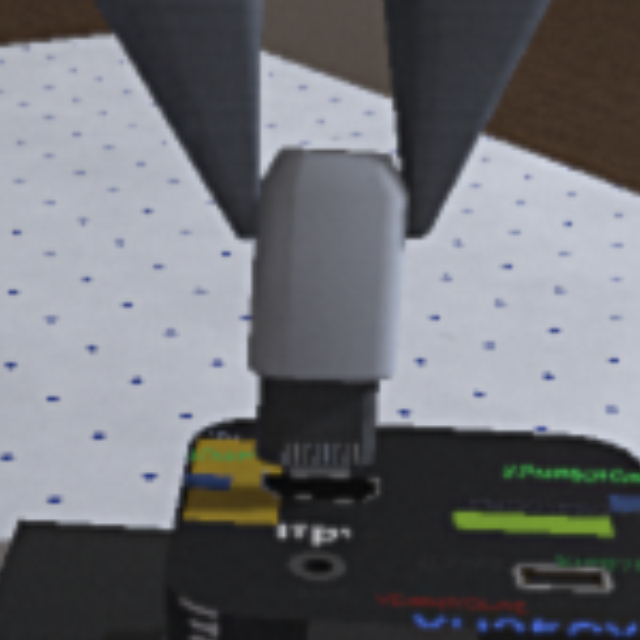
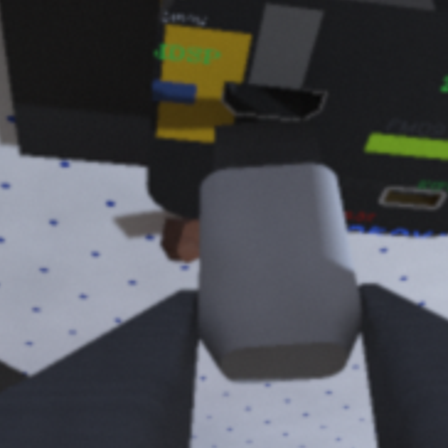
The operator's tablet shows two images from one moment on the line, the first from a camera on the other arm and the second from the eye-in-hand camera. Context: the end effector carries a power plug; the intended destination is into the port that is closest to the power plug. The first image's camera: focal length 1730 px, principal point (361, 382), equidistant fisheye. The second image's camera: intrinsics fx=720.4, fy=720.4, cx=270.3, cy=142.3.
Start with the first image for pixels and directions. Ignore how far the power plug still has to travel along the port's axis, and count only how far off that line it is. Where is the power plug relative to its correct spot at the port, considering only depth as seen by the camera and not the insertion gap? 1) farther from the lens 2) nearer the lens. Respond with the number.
2
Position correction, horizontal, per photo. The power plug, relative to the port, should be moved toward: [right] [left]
Right
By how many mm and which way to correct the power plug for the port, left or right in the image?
1.0 mm right
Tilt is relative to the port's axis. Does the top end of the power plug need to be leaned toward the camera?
Yes
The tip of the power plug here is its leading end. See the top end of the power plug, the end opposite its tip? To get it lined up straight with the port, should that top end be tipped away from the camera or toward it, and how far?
Toward the camera, 11 degrees.
